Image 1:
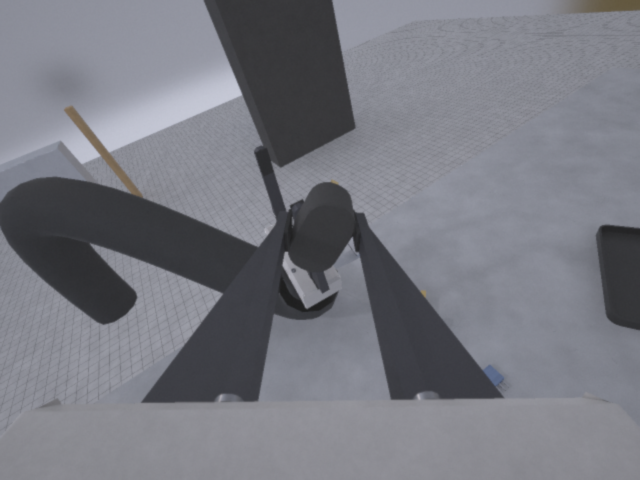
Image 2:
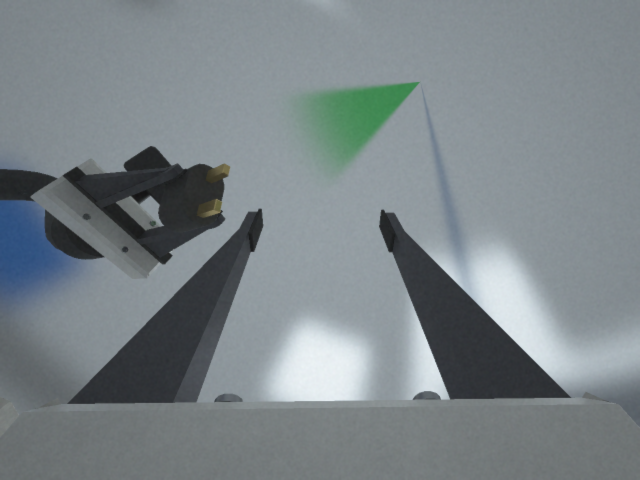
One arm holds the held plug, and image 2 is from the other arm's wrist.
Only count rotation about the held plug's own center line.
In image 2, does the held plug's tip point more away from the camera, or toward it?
Toward
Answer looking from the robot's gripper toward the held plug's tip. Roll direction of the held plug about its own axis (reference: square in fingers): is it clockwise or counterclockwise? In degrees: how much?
Clockwise, 27 degrees
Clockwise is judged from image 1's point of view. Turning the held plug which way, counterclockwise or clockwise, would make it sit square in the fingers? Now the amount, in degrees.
Counterclockwise, 27 degrees
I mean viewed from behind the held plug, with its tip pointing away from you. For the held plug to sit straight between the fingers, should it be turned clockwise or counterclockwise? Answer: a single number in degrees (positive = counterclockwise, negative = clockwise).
27
